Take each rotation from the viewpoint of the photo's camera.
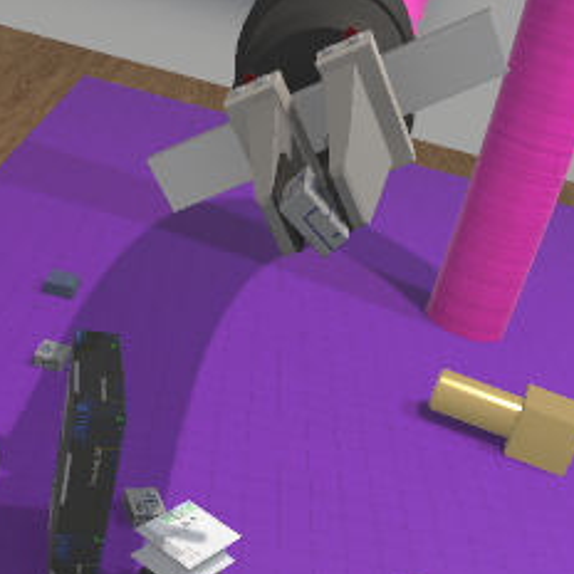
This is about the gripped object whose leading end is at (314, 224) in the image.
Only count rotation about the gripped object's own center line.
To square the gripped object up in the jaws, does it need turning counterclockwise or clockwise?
Clockwise
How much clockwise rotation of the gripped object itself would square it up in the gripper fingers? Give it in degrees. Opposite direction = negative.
18
